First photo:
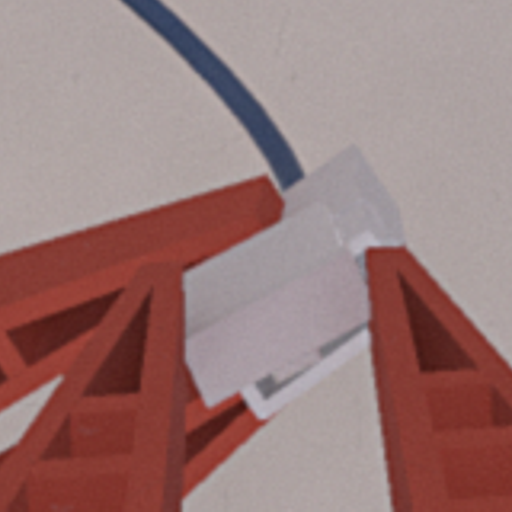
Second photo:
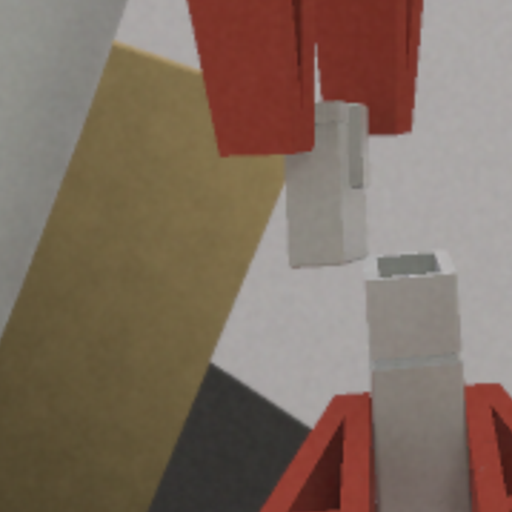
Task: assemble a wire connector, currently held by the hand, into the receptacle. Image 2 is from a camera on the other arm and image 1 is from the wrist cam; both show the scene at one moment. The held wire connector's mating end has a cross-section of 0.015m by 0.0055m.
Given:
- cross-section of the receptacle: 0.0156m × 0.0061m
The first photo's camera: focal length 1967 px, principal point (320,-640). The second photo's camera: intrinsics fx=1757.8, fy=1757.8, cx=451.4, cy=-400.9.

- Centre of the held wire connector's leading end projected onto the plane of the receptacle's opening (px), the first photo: (263,260)
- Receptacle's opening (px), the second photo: (407,264)

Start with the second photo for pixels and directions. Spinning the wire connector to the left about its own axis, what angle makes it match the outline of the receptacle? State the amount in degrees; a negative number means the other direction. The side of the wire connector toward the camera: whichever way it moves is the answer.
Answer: -9
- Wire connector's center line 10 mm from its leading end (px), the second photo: (325,159)
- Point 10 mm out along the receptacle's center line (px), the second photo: (401,161)
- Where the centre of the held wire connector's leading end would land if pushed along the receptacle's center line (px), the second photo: (330,271)

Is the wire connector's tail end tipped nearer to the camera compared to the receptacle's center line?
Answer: No

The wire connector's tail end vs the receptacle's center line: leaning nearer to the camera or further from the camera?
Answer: Further

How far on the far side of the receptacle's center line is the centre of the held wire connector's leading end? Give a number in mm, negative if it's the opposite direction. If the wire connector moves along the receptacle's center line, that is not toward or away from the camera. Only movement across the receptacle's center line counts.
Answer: -0.6
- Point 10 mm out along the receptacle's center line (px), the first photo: (319,375)
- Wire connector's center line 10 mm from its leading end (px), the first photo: (273,304)
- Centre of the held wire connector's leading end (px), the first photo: (263,263)
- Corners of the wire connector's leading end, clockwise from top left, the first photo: (178,275), (322,198), (347,251), (203,329)
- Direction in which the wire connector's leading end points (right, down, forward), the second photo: [0.07, 0.95, -0.32]

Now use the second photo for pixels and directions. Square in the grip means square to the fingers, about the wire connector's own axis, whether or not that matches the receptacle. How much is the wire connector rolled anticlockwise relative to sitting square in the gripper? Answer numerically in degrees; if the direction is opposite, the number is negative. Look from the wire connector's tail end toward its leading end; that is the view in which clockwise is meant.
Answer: 22

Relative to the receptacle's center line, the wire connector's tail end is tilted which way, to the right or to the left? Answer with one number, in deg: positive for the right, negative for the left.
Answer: 0
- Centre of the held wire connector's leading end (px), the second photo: (330,263)
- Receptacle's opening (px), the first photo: (315,325)
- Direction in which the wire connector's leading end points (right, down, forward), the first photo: [-0.12, 0.09, 0.99]
